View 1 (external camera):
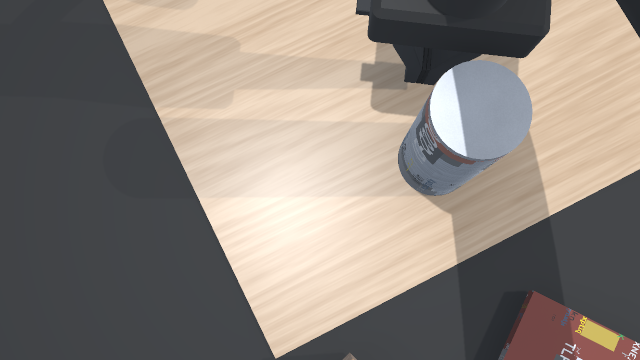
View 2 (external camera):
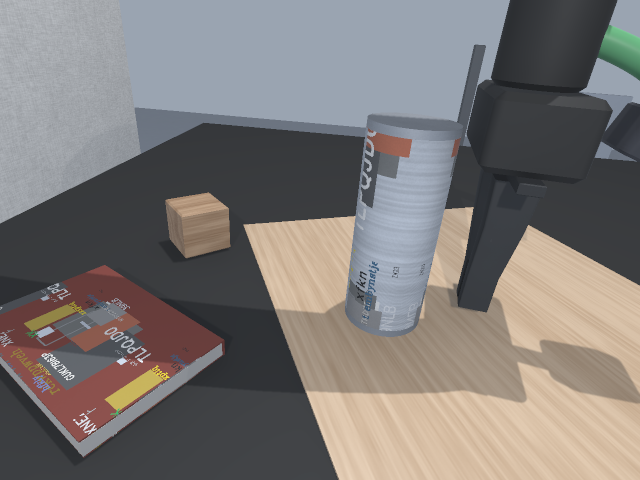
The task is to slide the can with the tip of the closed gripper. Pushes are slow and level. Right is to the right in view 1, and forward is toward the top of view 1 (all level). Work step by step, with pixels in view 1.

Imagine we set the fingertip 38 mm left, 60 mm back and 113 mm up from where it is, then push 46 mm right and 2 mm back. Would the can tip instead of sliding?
Center of mass: (454, 138)
Path: (385, 109) to (472, 113)
The push is 125 mm up, and the edge of the base is 26 mm past the center of mass.
Tipping takes table friction over about 0.2, and most tables have more.
Answer: Yes
